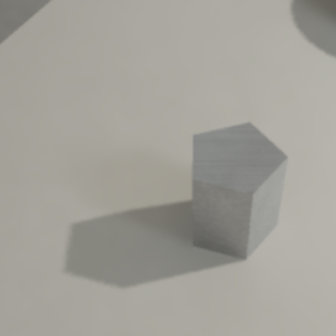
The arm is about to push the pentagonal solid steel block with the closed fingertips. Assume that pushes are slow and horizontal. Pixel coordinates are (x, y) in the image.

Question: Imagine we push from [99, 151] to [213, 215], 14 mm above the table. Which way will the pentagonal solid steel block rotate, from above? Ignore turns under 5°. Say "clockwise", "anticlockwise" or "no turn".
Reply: anticlockwise
